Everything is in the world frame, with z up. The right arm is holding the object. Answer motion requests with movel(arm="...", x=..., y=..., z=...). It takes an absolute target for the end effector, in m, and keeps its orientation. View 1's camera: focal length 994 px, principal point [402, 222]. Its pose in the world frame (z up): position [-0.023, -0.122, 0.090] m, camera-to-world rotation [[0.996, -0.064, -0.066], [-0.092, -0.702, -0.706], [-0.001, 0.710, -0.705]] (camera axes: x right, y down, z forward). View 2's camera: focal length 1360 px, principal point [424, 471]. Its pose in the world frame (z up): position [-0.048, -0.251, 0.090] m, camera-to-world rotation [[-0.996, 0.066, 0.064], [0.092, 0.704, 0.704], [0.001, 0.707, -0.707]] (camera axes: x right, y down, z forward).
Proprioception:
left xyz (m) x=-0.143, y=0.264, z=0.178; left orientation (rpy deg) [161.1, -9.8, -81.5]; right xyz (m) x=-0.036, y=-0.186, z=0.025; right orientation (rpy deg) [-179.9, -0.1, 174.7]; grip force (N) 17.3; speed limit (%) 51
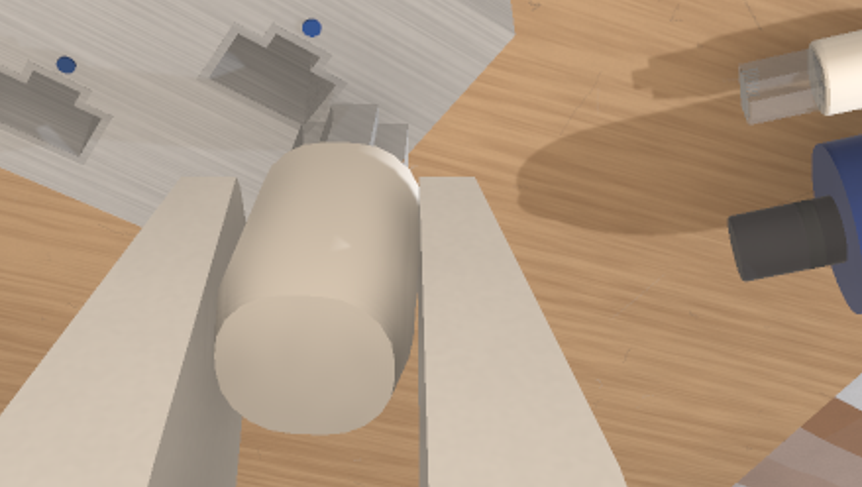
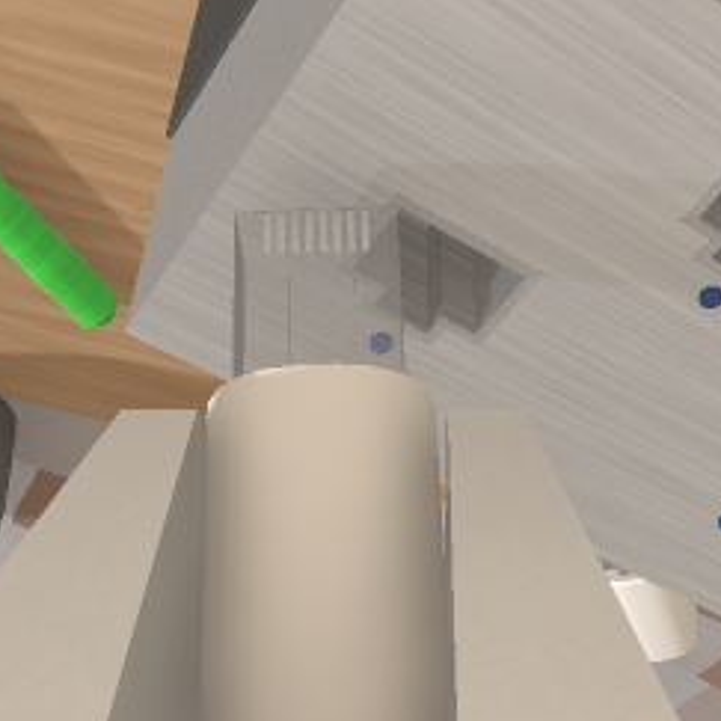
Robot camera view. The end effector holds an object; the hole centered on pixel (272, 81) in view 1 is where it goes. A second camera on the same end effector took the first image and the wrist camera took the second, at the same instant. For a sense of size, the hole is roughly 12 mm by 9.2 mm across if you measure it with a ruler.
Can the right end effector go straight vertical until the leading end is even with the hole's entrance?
movel(arm="right", x=-0.036, y=-0.186, z=0.021)
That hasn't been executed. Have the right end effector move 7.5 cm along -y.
movel(arm="right", x=-0.036, y=-0.261, z=0.025)
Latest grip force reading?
17.3 N
